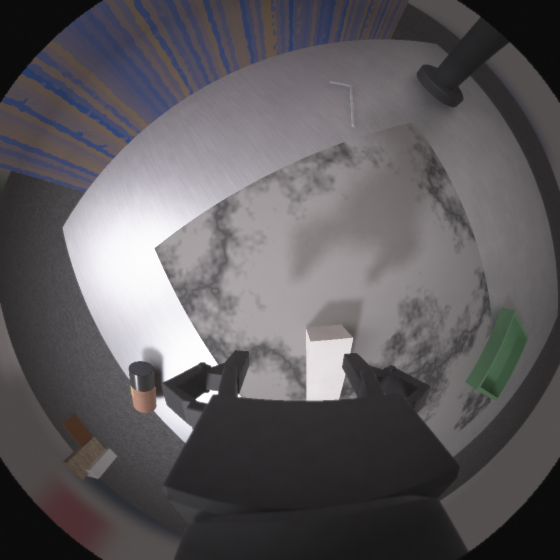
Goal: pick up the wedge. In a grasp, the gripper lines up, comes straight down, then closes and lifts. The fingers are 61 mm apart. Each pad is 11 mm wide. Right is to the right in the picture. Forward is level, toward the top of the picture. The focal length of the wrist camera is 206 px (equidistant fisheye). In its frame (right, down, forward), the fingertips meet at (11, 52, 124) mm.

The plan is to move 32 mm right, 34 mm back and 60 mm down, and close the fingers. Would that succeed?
Yes.

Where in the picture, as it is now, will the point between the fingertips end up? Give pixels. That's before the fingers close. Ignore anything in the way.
(325, 363)
